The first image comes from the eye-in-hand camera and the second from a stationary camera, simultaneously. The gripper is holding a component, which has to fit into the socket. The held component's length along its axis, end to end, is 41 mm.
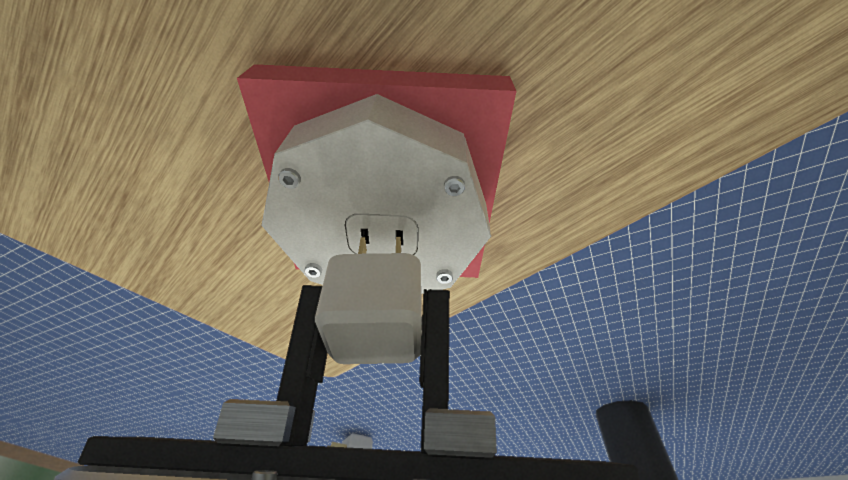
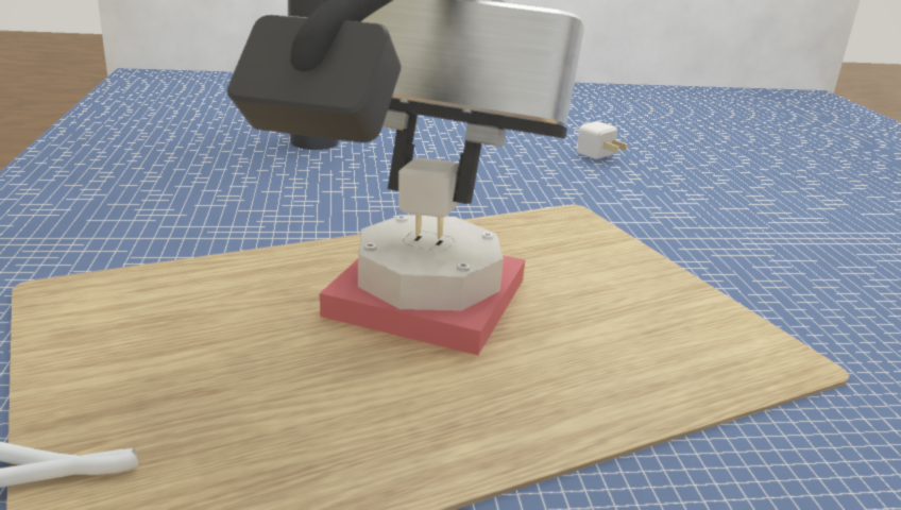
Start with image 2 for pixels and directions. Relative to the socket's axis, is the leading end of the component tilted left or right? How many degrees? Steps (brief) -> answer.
Leading end at (429, 235)
30 mm back along its center line: (430, 184)
If it were straight, that would be at (431, 185)
The difference has a component of 2.0 px left
At about 1.86 px/mm, that's 2.0 / 1.86 = 1.1 mm
Its tail end leans asin(1.1 / 30) = 2° that way, so its leading end points right
Final answer: right, 2°

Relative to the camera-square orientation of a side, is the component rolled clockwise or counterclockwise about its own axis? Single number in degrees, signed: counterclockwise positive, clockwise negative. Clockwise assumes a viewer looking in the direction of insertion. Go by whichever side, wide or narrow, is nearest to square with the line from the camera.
-18

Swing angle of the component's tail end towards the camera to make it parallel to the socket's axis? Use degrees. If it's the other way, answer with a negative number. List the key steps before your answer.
If it were straight, the component would be seen about 66° from end-on
It's seen about 68° from end-on
Its tail end leans 68 - 66 = 2° away from the camera, so its leading end points towards the camera
Final answer: 2
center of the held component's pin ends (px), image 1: (381, 242)
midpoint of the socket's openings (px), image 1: (382, 237)
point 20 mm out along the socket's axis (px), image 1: (374, 278)
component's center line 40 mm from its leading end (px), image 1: (371, 342)
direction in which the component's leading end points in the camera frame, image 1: [-0.02, -0.70, 0.72]
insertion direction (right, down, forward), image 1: [0.03, -0.67, 0.74]
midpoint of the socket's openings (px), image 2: (428, 240)
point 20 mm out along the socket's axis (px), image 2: (430, 207)
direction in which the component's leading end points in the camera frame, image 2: [-0.03, 0.92, 0.39]
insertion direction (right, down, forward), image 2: [-0.06, 0.90, 0.43]
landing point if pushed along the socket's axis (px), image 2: (428, 240)
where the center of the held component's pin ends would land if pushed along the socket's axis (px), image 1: (382, 237)

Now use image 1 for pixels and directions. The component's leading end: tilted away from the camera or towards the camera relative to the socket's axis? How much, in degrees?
towards, 1°

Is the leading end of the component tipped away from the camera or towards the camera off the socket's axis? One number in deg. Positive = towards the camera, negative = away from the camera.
1

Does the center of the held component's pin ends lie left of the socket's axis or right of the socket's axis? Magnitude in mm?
right, 0.1 mm
